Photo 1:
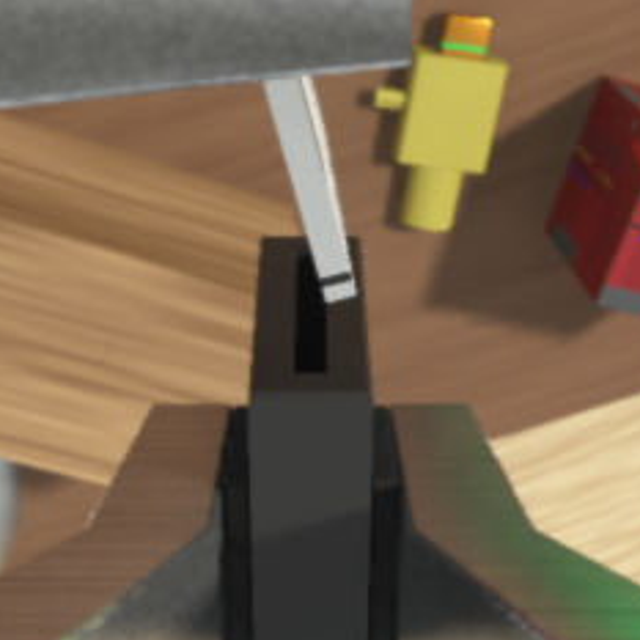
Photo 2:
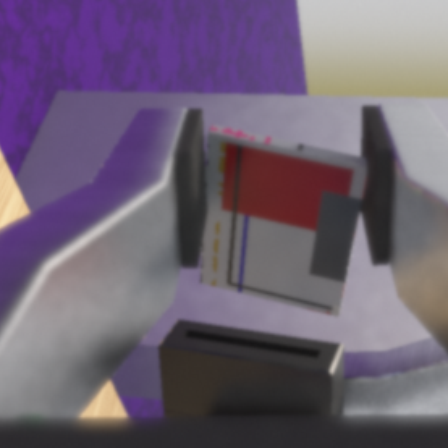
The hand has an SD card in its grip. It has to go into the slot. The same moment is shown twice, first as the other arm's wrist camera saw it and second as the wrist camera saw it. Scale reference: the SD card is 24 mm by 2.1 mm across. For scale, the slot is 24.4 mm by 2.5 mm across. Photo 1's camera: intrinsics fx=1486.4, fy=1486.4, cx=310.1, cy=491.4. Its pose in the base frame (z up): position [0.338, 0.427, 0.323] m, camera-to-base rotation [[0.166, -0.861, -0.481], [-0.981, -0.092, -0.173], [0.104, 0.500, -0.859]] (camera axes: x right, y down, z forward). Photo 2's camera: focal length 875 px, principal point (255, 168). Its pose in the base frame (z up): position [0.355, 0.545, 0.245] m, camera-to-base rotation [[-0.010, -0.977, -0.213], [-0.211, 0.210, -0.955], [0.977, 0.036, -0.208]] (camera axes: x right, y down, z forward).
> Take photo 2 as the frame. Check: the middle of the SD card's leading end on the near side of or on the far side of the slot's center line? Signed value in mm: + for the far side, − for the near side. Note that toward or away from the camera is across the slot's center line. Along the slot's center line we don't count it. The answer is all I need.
0.0
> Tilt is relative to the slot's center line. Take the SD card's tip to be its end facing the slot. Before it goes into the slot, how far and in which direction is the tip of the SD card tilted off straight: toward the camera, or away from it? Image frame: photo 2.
17° away from the camera
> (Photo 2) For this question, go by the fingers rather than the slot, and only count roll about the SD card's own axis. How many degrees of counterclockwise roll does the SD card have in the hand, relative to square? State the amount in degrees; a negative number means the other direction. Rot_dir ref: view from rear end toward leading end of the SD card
-14
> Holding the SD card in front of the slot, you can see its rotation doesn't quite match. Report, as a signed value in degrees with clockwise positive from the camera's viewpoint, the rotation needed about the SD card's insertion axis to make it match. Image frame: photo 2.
+4 degrees
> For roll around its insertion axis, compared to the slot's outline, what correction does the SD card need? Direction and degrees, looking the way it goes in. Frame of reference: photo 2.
Clockwise 4°
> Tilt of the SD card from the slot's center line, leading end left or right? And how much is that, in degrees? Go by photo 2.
left, 6°
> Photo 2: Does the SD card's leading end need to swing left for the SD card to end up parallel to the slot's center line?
no
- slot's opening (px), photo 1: (310, 305)
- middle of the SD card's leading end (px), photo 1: (326, 211)
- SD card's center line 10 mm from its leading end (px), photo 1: (293, 92)
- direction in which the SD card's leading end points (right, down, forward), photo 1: [0.24, 0.72, 0.65]
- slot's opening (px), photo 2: (250, 343)
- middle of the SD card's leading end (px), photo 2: (269, 296)
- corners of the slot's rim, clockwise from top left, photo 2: (187, 329), (321, 350), (317, 358), (182, 336)
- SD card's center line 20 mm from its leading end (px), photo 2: (281, 206)
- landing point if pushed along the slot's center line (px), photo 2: (271, 342)
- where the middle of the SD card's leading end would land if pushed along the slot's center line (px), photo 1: (325, 322)
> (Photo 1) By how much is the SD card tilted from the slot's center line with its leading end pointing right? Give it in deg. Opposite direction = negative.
14
